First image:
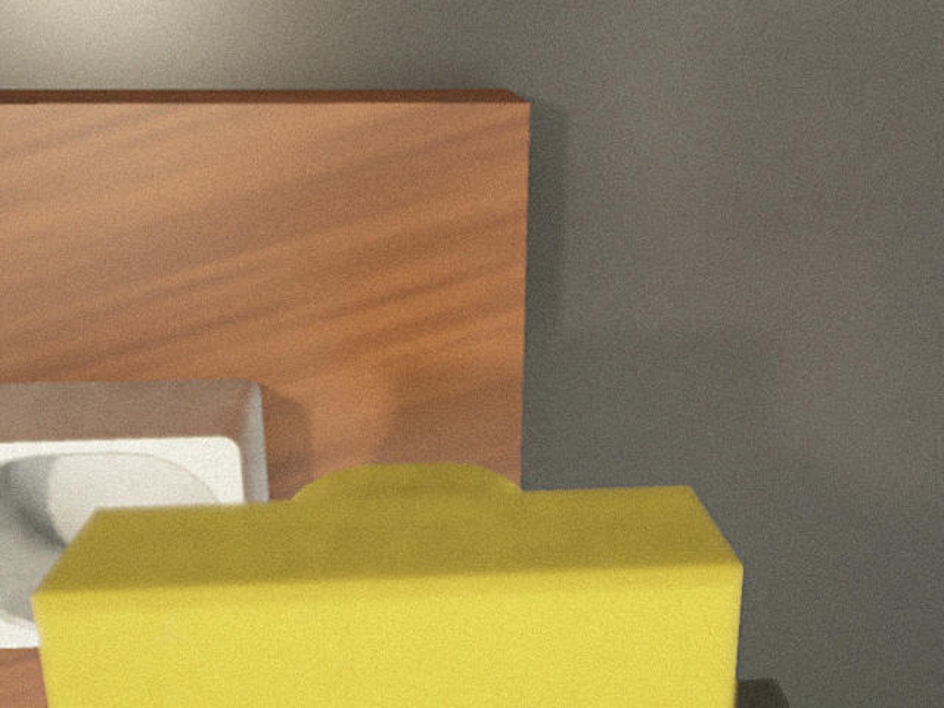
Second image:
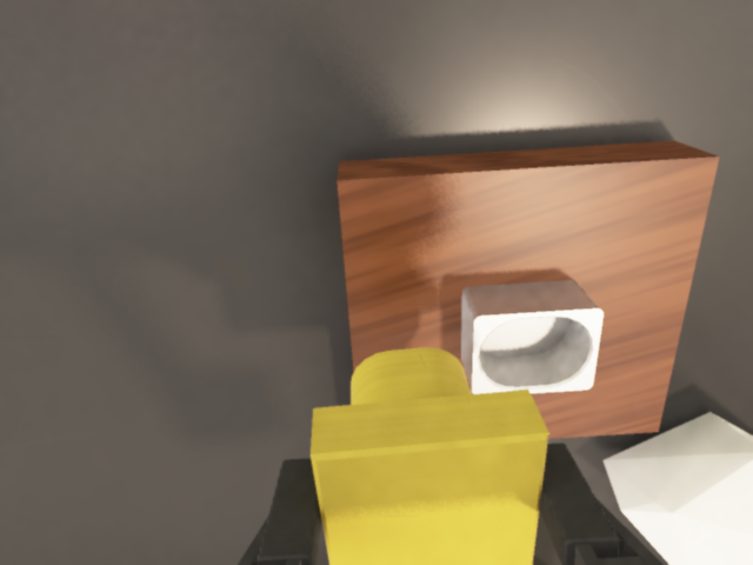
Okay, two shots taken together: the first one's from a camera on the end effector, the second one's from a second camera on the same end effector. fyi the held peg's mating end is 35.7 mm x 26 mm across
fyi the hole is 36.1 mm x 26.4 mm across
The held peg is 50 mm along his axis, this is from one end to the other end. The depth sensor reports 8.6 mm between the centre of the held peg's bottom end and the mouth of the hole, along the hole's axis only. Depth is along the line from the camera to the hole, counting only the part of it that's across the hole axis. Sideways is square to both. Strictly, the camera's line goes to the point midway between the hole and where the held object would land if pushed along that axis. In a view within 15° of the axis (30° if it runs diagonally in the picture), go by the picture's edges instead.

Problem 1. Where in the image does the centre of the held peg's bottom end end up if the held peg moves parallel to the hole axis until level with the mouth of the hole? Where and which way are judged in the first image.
(408, 523)
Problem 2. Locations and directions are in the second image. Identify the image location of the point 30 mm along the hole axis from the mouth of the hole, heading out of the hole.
(568, 414)
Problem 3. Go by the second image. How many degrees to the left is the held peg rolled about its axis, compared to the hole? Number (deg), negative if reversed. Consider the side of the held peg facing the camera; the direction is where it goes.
0.8
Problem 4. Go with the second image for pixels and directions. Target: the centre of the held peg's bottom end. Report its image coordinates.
(408, 382)
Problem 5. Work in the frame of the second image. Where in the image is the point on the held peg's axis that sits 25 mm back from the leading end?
(418, 442)
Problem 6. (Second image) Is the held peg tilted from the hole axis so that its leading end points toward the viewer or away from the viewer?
Toward
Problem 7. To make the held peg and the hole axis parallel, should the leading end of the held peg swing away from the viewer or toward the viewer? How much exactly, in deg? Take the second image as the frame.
4.0° away
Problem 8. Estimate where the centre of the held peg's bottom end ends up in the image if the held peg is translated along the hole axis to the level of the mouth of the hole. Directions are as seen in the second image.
(405, 367)
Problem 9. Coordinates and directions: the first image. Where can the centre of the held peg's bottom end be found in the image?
(409, 557)
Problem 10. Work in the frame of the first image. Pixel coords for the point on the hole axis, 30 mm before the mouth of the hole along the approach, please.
(7, 699)
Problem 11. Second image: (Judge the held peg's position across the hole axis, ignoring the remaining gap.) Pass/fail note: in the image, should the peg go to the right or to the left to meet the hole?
To the right
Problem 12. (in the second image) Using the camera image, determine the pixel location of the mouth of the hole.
(535, 354)
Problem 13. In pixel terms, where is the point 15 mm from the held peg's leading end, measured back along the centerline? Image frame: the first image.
(408, 622)
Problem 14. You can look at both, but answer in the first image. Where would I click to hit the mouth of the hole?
(92, 546)
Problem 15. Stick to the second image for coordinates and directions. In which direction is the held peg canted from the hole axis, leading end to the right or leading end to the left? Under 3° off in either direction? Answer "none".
none
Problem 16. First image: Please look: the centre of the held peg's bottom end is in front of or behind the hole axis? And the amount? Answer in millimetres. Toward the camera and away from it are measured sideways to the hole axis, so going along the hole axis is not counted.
14 mm in front
